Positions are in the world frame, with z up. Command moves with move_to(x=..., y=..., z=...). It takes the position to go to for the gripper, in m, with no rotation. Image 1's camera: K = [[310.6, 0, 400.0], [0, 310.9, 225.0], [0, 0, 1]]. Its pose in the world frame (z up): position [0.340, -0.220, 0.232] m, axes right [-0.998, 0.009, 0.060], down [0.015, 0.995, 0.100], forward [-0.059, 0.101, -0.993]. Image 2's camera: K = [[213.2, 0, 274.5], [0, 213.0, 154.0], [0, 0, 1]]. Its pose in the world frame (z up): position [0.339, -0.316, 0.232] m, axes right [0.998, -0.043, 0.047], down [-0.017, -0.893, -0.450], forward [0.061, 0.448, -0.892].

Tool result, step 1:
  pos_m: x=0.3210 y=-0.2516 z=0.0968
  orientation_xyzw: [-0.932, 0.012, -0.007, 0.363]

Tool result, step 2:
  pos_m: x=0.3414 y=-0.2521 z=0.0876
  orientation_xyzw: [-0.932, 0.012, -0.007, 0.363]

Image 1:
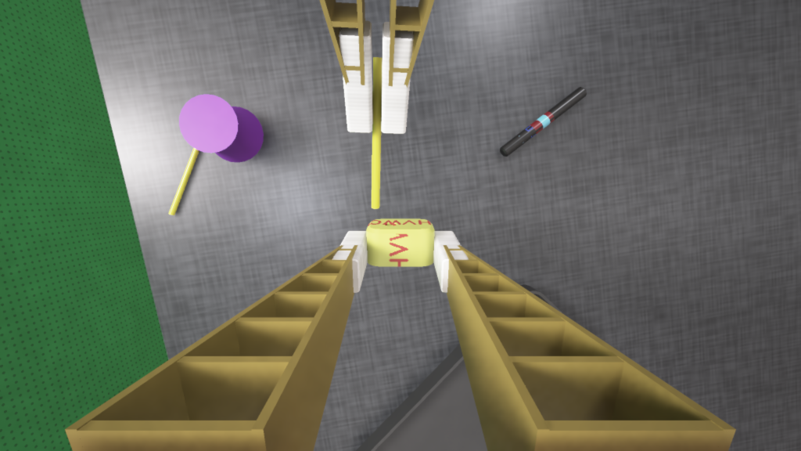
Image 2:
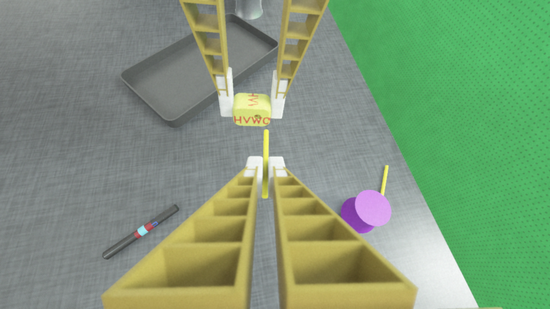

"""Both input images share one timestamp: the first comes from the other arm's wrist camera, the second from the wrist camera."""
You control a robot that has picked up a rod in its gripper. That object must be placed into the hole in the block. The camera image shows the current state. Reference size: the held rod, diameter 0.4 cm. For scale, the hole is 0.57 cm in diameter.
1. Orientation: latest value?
[-0.932, 0.012, -0.007, 0.363]
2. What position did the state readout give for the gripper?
x=0.3414 y=-0.2521 z=0.0876
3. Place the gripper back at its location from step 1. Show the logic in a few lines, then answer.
Now at x=0.3414 y=-0.2521 z=0.0876
Move by x=-0.0204 y=0.0005 z=0.0092
x: 0.3414 - 0.0204 = 0.3210
y: -0.2521 + 0.0005 = -0.2516
z: 0.0876 + 0.0092 = 0.0968
Answer: move_to(x=0.3210, y=-0.2516, z=0.0968)
